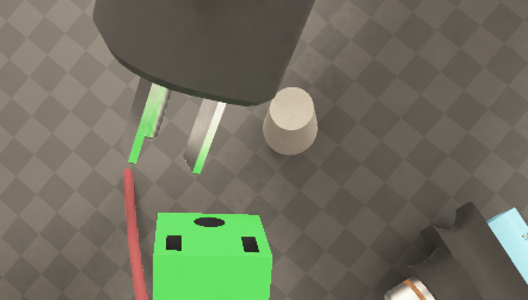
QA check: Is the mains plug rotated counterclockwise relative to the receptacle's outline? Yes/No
Yes
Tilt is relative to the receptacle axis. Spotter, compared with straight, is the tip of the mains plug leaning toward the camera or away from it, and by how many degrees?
Away from the camera, 11°
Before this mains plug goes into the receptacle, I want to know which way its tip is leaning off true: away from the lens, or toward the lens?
Away from the lens
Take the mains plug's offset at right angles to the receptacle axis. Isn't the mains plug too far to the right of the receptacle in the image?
No
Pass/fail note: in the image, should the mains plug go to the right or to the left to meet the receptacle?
To the right
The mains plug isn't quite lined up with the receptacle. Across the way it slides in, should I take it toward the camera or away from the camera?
toward
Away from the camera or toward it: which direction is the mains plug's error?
Away from the camera.
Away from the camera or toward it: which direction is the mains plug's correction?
Toward the camera.
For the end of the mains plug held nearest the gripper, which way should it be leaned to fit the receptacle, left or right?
left
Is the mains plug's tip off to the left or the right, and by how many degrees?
The left, 17°
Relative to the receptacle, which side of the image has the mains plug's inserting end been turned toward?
Left
